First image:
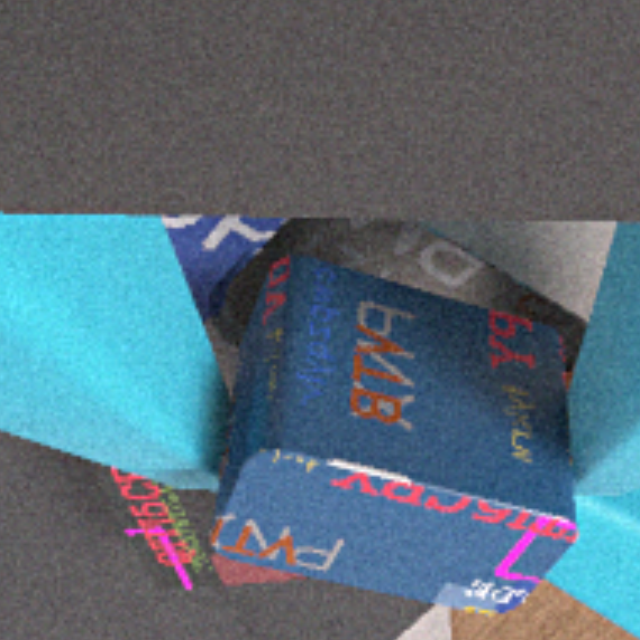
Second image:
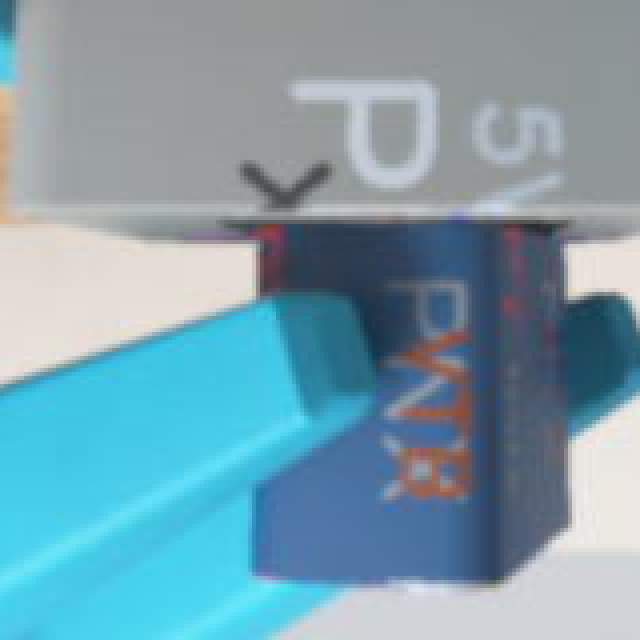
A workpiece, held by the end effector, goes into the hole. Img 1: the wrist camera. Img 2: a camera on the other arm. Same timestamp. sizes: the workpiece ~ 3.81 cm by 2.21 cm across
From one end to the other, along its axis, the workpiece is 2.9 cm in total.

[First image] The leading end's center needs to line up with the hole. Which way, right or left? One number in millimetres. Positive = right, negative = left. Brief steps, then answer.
Leading end at x=399, y=348, hole at x=410, y=335
Gap along the axis ≈ 0.2 mm
Pushed straight in, it lands at x=399, y=347
Its miss has a component of 10.5 px left
Scale that way ≈ 7.93 px/mm
Offset = 10.5 / 7.93 = 1.3 mm
Answer: 1.3
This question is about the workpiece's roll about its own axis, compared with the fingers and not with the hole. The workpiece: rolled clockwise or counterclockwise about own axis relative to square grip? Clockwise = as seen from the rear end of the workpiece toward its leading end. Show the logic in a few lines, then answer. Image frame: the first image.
Across its leading end, its midline runs from x=253, y=309 to x=536, y=386
Square in the fingers, that would run from x=249, y=346 to x=550, y=351
So it's rolled about 21° clockwise
Answer: clockwise
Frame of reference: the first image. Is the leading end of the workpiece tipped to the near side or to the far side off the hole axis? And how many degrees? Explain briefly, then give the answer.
If it were straight, the workpiece would be seen about 47° from end-on
It's seen about 47° from end-on
Its rear end leans 47 - 47 = 0°
Answer: 0°
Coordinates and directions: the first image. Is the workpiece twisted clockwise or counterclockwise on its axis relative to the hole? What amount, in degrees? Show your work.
Across its leading end, its midline runs from x=253, y=309 to x=536, y=386
Matched to the hole, that would run from x=271, y=281 to x=513, y=409
So it's rolled about 16° counterclockwise
Answer: counterclockwise, 16°
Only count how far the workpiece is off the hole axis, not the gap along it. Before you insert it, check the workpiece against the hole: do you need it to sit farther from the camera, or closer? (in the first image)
Closer
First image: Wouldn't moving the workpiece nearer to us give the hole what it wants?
Yes
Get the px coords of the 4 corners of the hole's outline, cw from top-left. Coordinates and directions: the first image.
x=328, y=183, x=613, y=351, x=474, y=454, x=204, y=320
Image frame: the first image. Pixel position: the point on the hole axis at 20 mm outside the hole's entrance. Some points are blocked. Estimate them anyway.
x=406, y=461
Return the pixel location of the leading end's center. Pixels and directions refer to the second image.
x=425, y=232
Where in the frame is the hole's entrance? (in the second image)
x=398, y=230
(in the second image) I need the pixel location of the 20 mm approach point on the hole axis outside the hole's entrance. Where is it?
x=398, y=442
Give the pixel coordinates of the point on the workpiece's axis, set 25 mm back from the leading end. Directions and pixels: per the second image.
x=425, y=499
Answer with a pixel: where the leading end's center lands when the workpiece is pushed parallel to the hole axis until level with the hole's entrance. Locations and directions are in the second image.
x=425, y=230
